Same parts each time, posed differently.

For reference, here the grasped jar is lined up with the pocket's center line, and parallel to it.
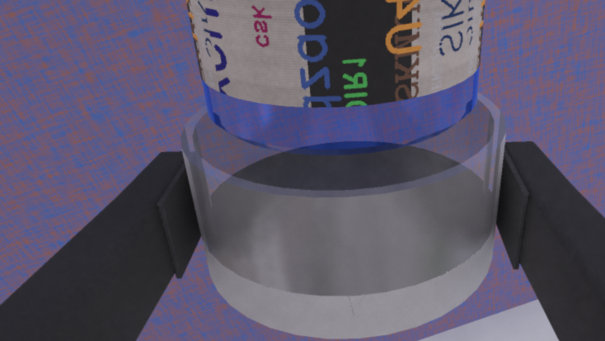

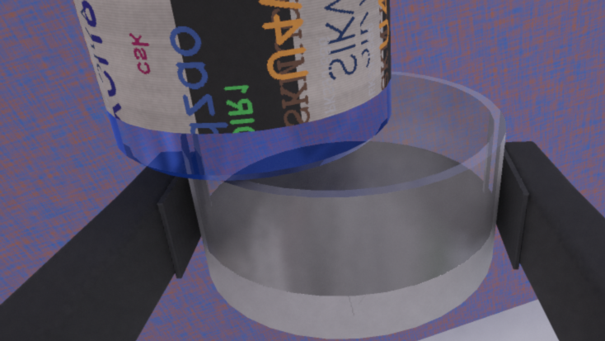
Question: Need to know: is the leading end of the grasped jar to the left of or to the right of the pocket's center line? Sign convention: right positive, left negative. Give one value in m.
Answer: -0.0172

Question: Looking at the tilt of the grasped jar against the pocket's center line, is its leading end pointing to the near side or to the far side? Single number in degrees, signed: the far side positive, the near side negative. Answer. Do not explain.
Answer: 0
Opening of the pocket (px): (344, 118)

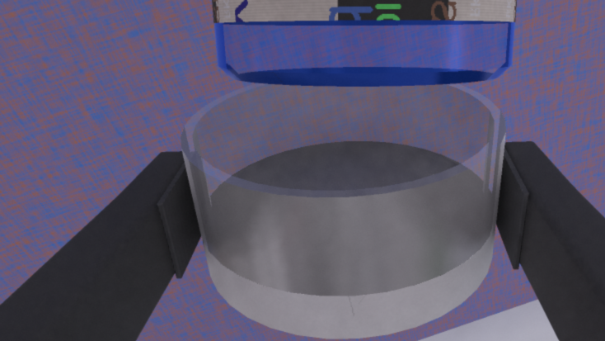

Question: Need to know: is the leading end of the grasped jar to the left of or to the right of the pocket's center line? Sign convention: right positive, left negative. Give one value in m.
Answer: 0.0045

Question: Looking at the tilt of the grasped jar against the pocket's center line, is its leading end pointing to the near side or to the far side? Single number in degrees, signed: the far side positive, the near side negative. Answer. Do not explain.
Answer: -14
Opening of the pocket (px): (344, 118)
